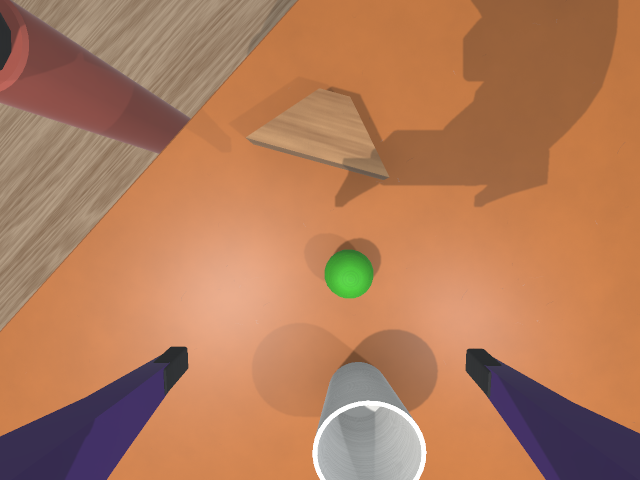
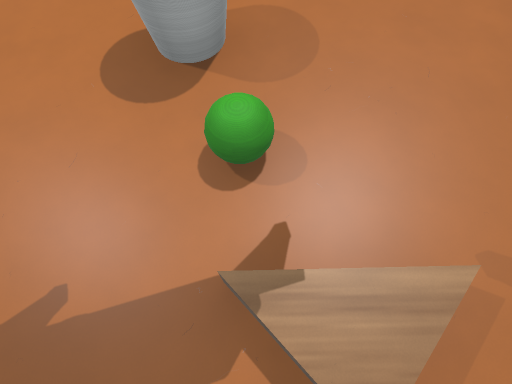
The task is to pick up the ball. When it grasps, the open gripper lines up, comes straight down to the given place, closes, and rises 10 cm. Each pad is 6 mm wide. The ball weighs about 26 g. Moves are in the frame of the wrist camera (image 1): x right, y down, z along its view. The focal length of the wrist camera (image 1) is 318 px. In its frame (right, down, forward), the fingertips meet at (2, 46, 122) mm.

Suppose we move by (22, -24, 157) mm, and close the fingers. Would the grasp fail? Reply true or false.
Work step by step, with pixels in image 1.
Open fingertips: (287, 264) and (408, 264)
Their height above the table: 26 mm
Way in: clear.
The fingers overlap it by 16 mm from their tips.
Width at the pads: 40 mm
Once gripped, the pads press on it about 20° from head-on.
Weight: about 26 g
Center of mass: (348, 273), 9 mm horizontally from the middle of where it's gripped
The pads can hold that.
Answer: false
